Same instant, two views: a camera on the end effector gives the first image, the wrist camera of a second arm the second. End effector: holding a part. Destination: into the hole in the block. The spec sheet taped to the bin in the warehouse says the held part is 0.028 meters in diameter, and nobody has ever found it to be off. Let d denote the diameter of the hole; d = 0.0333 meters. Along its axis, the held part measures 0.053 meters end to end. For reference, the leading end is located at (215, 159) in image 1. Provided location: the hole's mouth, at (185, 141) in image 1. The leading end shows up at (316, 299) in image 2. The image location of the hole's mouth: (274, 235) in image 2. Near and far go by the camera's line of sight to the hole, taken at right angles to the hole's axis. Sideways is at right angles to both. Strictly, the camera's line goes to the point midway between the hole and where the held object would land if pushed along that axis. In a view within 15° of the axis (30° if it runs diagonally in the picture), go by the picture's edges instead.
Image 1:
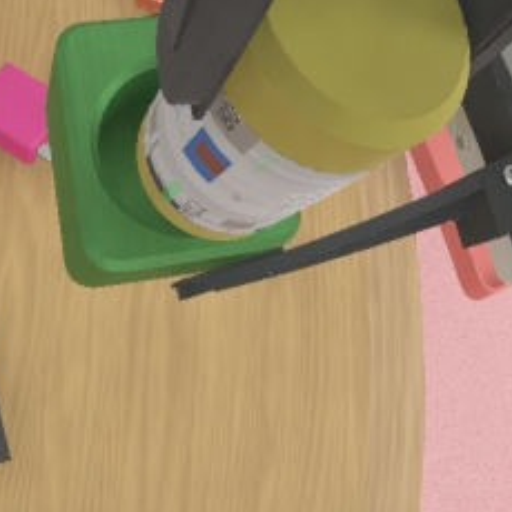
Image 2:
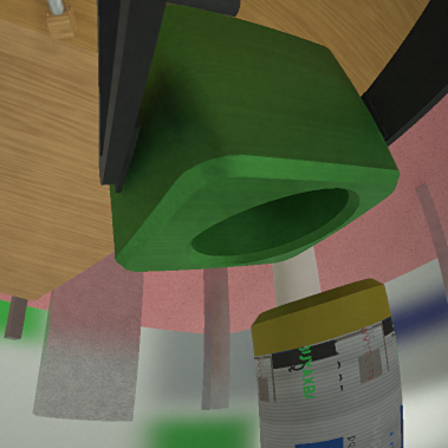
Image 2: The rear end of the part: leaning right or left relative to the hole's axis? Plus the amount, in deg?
0.0°
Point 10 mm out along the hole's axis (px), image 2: (285, 285)
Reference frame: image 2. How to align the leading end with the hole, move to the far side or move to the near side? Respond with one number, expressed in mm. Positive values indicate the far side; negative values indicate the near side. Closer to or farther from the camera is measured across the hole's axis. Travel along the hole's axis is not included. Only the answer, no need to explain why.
-5.3
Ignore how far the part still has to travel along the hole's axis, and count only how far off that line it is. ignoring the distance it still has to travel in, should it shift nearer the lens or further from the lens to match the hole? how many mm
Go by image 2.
nearer the lens, 5.3 mm
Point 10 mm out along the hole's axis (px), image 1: (199, 124)
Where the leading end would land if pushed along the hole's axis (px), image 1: (192, 180)
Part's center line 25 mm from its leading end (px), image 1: (271, 105)
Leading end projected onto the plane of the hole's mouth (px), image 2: (300, 233)
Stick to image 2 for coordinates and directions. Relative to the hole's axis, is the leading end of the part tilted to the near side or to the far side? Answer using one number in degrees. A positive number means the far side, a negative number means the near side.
0.0
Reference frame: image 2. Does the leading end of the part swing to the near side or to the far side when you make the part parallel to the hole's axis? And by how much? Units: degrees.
0.0°
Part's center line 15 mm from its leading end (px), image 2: (327, 373)
